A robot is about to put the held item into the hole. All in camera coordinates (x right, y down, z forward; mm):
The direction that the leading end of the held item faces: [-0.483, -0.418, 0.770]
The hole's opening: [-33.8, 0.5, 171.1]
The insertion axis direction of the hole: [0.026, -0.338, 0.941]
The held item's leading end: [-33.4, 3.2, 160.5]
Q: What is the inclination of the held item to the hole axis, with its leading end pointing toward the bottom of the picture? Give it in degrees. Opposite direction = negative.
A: -7.7
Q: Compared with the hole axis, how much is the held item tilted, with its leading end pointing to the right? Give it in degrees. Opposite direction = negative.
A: -30.3
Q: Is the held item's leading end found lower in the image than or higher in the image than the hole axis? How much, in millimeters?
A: 1 mm higher
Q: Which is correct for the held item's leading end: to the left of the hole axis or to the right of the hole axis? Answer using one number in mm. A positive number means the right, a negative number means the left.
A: 1
